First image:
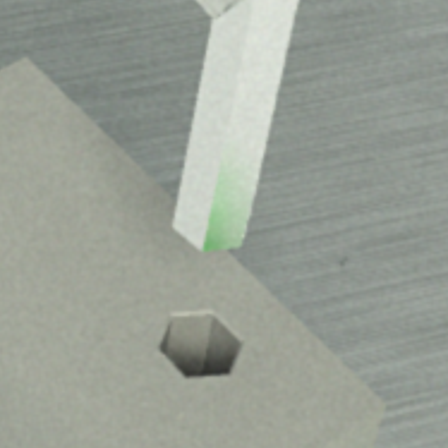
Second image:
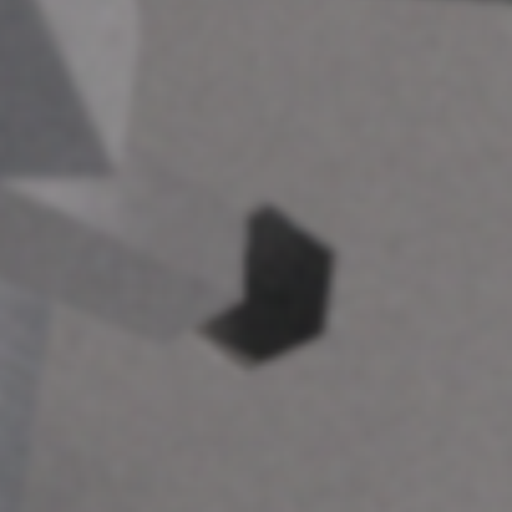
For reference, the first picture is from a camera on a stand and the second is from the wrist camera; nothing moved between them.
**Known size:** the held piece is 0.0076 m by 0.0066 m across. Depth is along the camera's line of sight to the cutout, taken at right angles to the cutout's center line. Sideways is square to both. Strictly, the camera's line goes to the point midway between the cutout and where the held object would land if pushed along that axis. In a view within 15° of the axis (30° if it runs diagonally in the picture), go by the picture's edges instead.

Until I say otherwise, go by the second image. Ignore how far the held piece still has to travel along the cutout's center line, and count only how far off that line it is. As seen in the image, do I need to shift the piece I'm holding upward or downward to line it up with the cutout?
upward
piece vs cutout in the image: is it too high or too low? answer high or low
low
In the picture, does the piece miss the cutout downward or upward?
It misses downward in the picture.
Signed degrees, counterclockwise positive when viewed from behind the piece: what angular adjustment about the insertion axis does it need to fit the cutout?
-5
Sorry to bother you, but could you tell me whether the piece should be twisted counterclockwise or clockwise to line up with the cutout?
Clockwise
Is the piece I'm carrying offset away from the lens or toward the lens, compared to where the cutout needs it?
It's offset toward the lens.
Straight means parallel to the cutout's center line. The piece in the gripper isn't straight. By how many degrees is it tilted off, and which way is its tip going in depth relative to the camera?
2°, tip toward the camera
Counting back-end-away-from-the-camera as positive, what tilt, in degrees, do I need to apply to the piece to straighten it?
-2 degrees
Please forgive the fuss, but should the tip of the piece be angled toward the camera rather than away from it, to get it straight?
No
